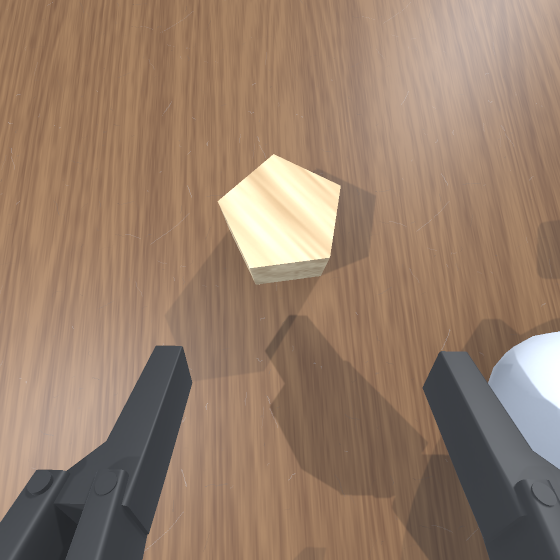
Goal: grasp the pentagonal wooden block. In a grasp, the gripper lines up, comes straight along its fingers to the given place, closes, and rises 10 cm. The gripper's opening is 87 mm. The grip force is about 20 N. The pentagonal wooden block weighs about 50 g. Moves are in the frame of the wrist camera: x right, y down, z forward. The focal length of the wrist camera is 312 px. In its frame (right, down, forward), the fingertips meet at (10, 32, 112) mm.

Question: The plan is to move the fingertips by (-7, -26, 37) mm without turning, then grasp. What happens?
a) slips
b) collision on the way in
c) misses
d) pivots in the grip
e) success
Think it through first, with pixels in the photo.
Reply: Open fingertips: (195, 290) and (377, 293)
Their height above the table: 26 mm
Way in: clear.
Between the pads: nothing. They close 3 mm short of it.
Answer: c

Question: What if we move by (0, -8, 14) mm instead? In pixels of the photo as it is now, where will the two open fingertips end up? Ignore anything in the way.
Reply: (198, 337) and (413, 341)
